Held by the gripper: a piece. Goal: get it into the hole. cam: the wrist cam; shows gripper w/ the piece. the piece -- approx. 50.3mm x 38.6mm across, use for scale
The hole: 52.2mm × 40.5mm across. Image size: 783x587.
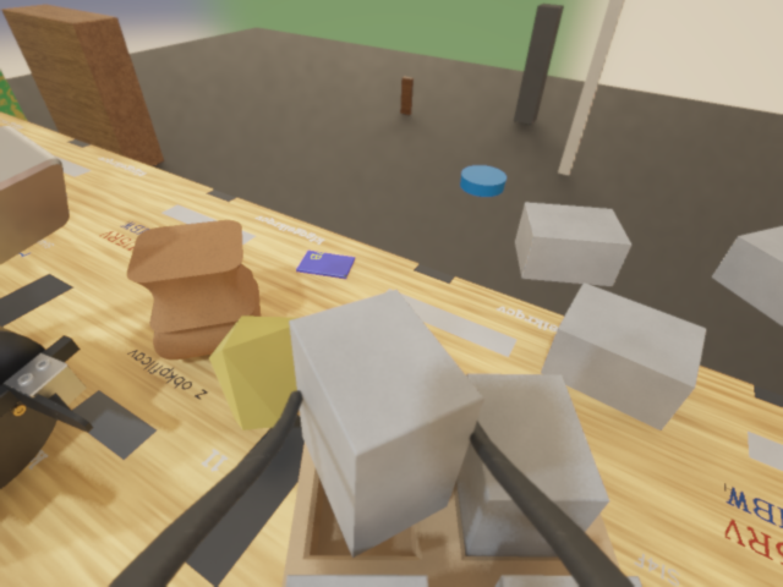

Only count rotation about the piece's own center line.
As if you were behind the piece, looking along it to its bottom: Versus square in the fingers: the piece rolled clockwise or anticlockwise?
anticlockwise
